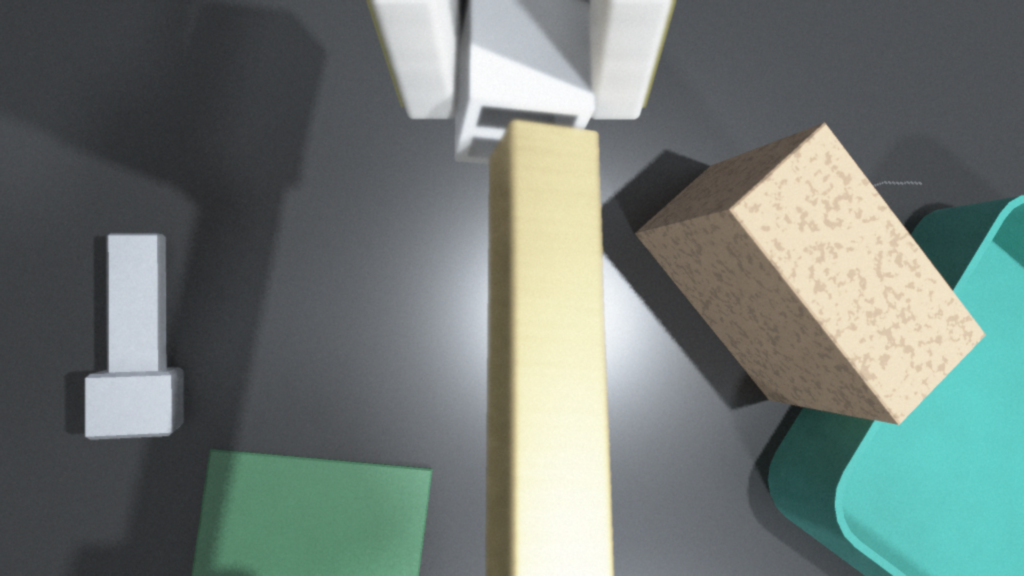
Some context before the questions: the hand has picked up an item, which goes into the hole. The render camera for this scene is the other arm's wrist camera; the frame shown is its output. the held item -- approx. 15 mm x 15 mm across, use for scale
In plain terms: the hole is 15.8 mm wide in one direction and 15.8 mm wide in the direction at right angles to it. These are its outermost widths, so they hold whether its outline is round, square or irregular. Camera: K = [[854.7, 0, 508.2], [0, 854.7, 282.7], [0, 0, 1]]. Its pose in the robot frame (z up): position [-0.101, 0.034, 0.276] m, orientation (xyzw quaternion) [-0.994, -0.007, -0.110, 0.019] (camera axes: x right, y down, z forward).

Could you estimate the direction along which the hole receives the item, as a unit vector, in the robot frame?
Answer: [0.06, 0.94, -0.34]
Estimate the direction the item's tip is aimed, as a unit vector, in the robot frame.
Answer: [0.05, 0.96, -0.27]
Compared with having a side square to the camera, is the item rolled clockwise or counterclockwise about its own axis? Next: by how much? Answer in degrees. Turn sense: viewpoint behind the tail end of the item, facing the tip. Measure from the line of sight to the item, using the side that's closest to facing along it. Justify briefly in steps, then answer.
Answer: Across its tip, its midline runs from (498, 141) to (584, 152)
Square to the camera, that would run from (497, 147) to (586, 146)
So it's rolled about 18° clockwise
=> 18° clockwise
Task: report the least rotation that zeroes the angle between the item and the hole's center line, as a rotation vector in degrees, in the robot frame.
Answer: [-4, 0, 0]
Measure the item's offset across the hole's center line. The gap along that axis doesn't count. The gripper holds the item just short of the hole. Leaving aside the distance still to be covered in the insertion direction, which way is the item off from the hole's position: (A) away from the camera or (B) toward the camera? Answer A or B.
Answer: A
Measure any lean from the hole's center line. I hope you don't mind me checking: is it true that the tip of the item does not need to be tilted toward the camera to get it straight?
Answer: Yes
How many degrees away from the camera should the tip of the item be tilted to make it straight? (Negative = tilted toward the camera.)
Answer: 4°
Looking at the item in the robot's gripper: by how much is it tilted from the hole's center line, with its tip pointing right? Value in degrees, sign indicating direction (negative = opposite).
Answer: 1
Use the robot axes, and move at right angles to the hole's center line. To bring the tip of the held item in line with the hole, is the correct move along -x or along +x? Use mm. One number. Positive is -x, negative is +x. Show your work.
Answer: Move right ≈ -3.5 mm, along [0.97, 0.03, 0.25]
Move farther from the camera ≈ -2.4 mm, along [0.24, -0.34, -0.91]
x: -3.5 × 0.97 + -2.4 × 0.24 = -4.0 mm
=> 4.0
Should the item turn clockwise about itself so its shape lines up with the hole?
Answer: No
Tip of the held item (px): (542, 147)
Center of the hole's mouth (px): (520, 136)
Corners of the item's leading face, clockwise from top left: (511, 119), (600, 132), (569, 171), (487, 160)
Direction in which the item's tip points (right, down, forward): [0.00, -0.95, 0.31]
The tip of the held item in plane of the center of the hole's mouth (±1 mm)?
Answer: Yes
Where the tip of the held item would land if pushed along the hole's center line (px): (541, 143)
